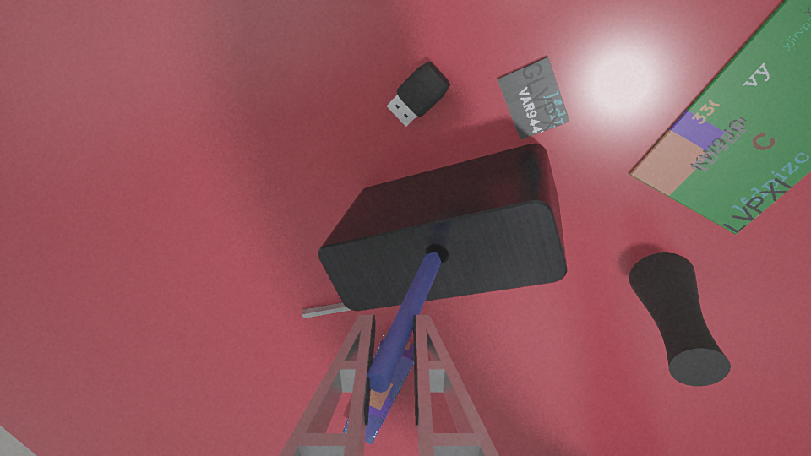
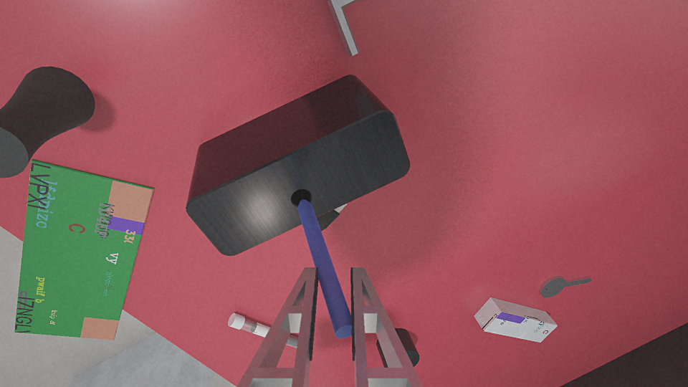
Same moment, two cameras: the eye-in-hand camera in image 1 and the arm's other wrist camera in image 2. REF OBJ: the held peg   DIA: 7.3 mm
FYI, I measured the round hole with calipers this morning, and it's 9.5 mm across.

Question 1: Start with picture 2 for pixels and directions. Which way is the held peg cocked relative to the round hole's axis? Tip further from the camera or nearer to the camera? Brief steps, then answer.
If it were straight, the held peg would be seen about 34° from end-on
It's seen about 39° from end-on
Its back end leans 39 - 34 = 5° further from the camera, so its tip points nearer to the camera
Answer: nearer

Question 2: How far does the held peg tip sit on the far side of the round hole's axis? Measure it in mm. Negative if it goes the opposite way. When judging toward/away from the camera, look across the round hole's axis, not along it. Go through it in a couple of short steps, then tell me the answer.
Picture 2: tip at x=303, y=202, round hole at x=301, y=198
Picture 1: tip at x=434, y=255, round hole at x=436, y=254
Let g be the gap along the axis, d the offset away from picture 2's camera, and s the offset to the right in picture 2
s ≈ 0.3 mm
In picture 2 it looks 2.2 mm out along the axis: 0.55 g + 0.84 d = 2.2
In picture 1 it looks 0.8 mm out along the axis: 0.58 g - 0.76 d + 0.29 s = 0.8
Solving: g = 2.5 mm, d = 1.0 mm
Answer: 1.0

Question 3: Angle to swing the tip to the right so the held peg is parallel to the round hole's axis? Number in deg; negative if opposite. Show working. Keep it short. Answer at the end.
Tip at x=303, y=202
50 mm back along its center line: x=328, y=279
If it were straight, that would be at x=322, y=273
The difference has a component of 4.6 px to the right
At about 2.62 px/mm, that's 4.6 / 2.62 = 1.8 mm
Its back end leans asin(1.8 / 50) = 2° that way, so its tip points to the left
Answer: 2
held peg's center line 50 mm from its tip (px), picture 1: x=401, y=330
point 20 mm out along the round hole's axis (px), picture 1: x=427, y=282
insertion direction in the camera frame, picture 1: [0.23, -0.51, 0.83]
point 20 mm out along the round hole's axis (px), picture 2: x=307, y=221
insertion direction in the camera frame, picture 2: [-0.23, -0.52, 0.82]
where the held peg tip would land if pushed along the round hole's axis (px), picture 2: x=302, y=199
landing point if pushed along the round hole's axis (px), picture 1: x=435, y=252

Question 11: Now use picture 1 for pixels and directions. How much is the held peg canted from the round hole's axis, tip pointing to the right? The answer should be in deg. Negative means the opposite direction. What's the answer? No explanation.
4

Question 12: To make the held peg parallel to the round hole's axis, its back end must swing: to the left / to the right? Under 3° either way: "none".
right
